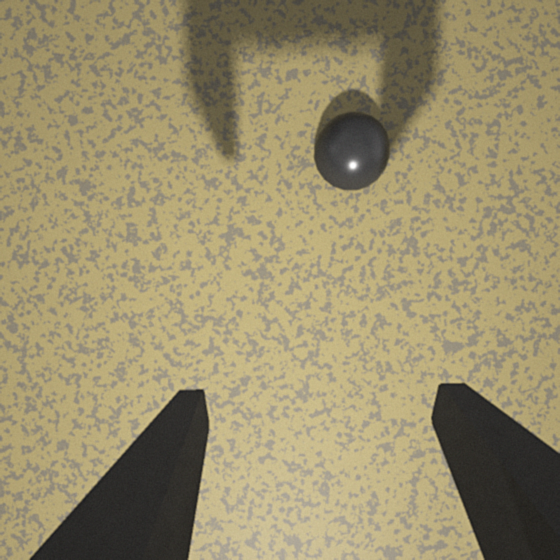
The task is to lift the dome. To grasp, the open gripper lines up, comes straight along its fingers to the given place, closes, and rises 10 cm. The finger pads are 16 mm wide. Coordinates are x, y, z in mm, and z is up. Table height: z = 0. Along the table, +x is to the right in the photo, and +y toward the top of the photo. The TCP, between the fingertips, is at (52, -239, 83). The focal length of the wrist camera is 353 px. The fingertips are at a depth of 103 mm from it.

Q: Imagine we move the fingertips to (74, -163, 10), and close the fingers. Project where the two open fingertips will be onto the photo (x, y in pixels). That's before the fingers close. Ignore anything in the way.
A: (280, 195) and (415, 192)

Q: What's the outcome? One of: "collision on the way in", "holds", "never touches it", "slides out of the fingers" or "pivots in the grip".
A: never touches it

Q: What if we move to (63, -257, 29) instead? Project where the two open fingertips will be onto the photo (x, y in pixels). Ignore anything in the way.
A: (257, 399) and (405, 396)

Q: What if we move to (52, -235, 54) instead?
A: (223, 366) and (400, 362)
